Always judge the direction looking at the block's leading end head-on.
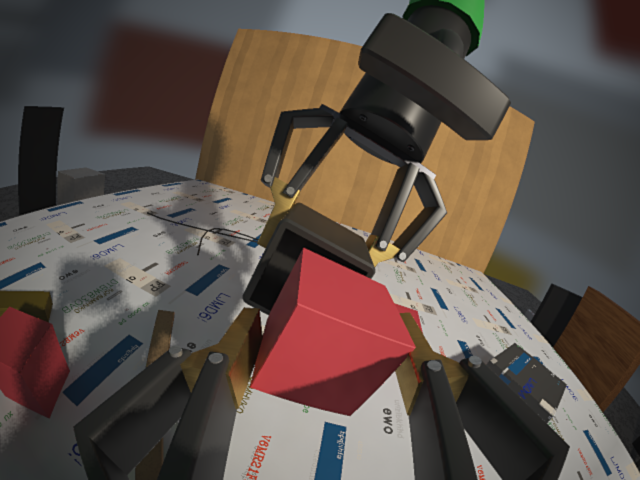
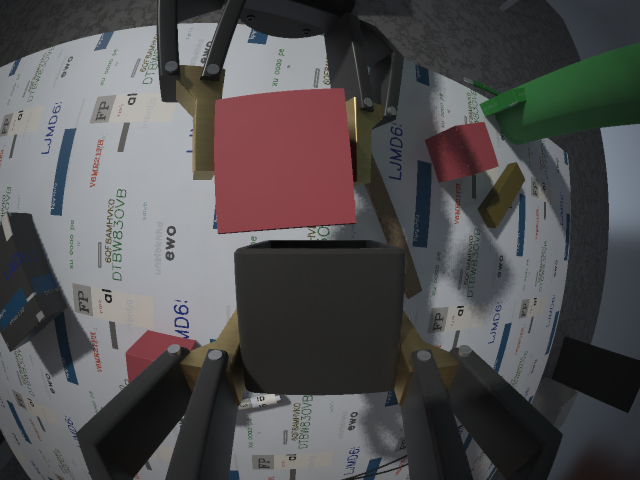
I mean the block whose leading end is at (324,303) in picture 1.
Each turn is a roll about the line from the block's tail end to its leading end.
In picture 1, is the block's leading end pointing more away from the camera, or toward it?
away

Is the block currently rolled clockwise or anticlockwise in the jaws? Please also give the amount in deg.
26.1° anticlockwise
